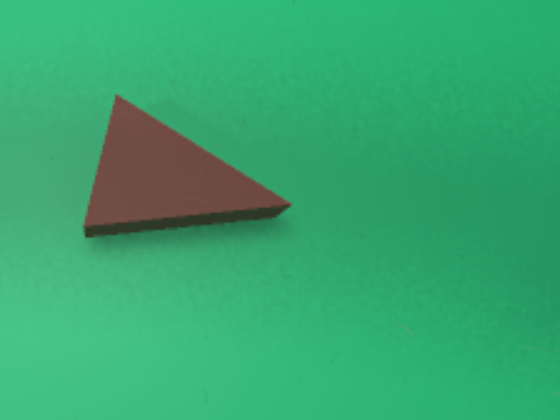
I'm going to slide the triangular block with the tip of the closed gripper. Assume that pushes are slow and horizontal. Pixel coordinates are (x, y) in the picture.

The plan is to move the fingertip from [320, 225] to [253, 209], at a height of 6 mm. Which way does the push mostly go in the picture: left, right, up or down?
left

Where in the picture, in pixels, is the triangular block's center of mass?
[160, 182]

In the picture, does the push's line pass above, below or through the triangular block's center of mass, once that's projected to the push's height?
Through it

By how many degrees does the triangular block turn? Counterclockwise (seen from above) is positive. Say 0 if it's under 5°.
0
